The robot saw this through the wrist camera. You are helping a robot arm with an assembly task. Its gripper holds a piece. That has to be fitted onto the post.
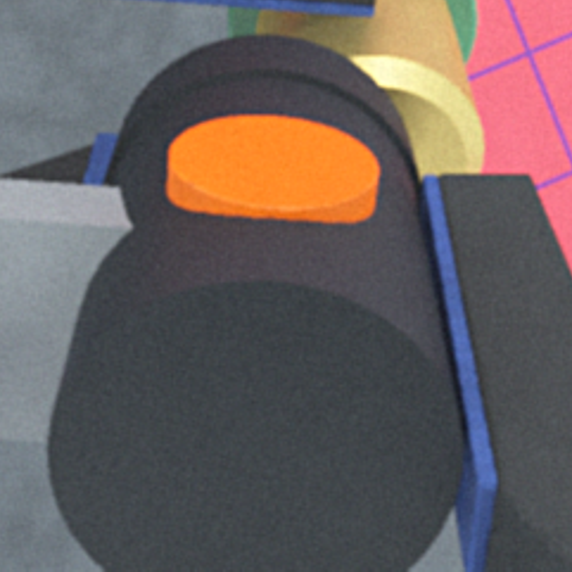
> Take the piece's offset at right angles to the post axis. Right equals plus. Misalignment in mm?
-10 mm

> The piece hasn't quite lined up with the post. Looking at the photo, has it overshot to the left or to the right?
It has overshot to the left.

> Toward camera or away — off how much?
3 mm toward the camera.

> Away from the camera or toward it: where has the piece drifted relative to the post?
Toward it

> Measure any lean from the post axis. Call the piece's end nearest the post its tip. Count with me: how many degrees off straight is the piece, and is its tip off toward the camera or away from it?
11 degrees, away from the camera.

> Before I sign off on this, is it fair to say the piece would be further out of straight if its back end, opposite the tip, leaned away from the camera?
No
